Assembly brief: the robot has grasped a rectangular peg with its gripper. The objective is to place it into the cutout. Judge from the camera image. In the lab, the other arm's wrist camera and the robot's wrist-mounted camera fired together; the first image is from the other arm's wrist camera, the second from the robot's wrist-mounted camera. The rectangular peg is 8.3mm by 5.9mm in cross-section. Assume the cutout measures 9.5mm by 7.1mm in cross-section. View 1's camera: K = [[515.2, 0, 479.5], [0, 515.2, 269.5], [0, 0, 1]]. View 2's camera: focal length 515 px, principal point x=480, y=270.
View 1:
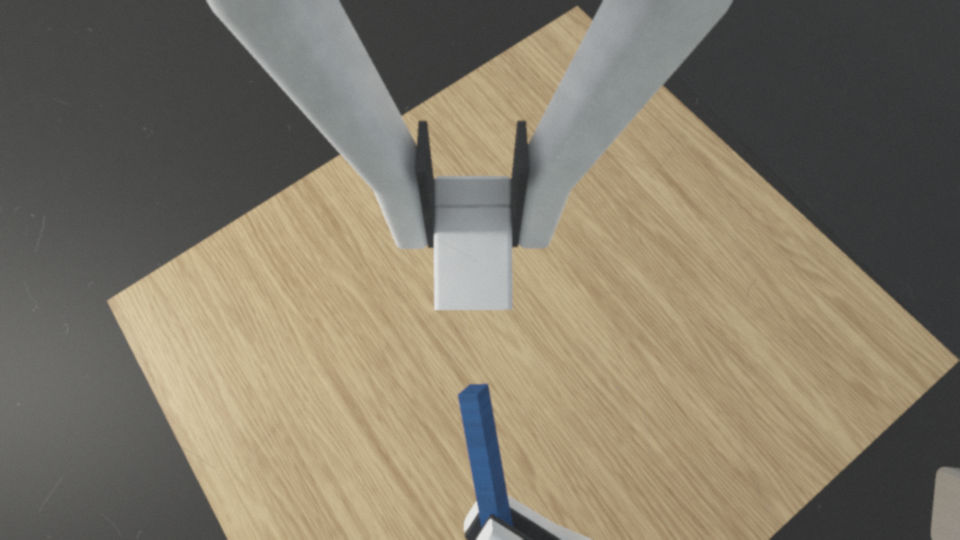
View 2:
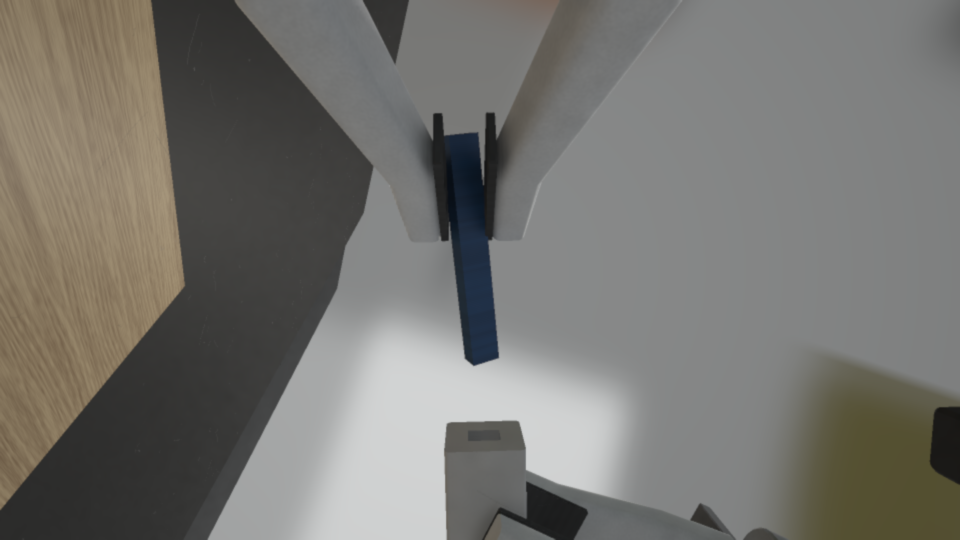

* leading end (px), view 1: x=473, y=389
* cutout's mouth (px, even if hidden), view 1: x=473, y=306
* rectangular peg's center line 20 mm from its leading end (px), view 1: x=485, y=456
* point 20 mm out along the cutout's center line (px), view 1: x=473, y=377
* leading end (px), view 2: x=481, y=358
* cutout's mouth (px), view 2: x=483, y=435
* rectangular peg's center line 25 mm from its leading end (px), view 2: x=473, y=276
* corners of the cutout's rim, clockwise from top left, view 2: x=467, y=430, x=499, y=429, x=500, y=440, x=467, y=441
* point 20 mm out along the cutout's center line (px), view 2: x=482, y=369
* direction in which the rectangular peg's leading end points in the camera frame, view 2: [0.09, 0.96, 0.28]
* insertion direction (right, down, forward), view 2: [0.02, 0.99, 0.11]
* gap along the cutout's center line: 0.023 m
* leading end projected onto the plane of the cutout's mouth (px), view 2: x=483, y=435
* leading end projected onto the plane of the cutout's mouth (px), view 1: x=472, y=306

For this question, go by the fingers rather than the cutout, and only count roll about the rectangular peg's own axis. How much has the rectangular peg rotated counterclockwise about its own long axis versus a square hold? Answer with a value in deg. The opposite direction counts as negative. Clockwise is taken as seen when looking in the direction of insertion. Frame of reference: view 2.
25

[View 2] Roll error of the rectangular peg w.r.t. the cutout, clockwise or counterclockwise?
counterclockwise

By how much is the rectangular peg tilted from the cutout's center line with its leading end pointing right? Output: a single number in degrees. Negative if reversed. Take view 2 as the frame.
4

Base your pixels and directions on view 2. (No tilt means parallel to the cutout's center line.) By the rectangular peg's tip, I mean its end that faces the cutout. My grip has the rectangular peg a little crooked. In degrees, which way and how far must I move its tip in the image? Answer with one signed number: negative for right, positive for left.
4°

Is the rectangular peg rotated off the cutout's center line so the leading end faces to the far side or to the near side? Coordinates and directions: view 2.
far side

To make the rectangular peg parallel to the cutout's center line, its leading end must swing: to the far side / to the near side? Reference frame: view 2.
near side

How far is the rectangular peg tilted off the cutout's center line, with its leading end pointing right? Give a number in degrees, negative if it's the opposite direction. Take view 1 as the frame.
-9

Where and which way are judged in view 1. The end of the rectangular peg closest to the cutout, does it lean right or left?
It leans left.
